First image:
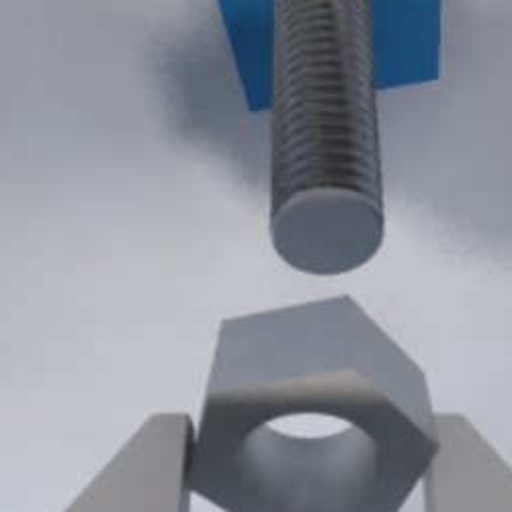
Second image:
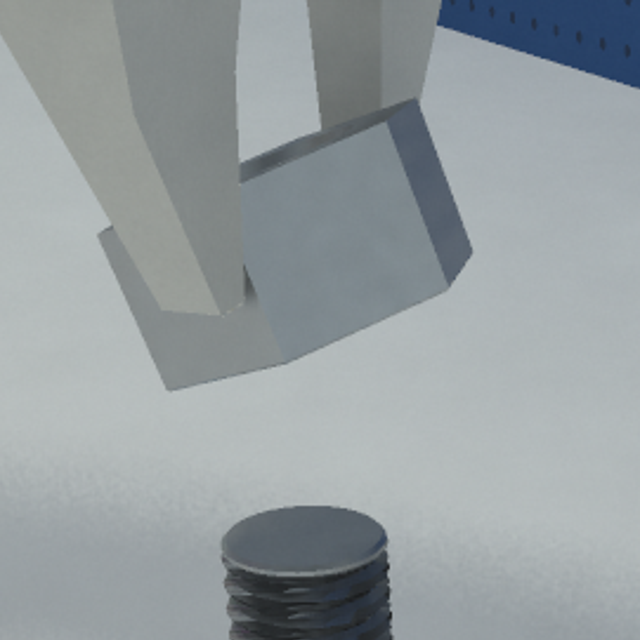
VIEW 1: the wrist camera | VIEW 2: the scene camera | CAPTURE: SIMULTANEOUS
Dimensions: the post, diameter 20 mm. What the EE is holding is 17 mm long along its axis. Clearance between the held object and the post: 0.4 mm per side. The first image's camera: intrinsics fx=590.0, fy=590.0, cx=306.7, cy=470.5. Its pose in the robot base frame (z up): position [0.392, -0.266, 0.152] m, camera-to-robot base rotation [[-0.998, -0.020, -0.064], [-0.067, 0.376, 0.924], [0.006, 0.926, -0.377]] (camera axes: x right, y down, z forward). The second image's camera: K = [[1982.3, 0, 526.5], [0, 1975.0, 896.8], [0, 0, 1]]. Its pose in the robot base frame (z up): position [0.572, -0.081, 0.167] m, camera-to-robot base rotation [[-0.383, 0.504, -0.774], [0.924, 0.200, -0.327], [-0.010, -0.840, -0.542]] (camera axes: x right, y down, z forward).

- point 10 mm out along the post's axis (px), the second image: [297, 452]
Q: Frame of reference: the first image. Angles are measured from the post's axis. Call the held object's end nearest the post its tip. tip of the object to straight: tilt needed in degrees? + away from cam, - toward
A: -21°
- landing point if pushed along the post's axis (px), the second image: [339, 551]
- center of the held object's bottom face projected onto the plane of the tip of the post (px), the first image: [308, 263]
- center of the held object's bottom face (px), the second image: [323, 322]
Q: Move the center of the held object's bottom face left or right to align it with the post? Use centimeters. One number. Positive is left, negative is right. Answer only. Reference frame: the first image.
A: -0.3
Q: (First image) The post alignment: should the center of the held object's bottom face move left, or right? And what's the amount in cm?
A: right, 0.3 cm
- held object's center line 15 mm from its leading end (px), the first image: [308, 458]
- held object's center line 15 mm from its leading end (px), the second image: [267, 183]
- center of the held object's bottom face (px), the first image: [309, 391]
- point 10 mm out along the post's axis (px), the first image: [328, 286]
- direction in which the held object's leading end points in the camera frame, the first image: [0.00, -0.73, 0.68]
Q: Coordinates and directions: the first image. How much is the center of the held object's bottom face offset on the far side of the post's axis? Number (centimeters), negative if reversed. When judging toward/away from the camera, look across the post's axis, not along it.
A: 0.6
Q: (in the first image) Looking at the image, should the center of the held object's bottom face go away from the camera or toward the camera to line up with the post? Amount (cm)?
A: toward, 0.6 cm
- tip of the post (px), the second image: [303, 534]
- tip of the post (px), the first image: [327, 238]
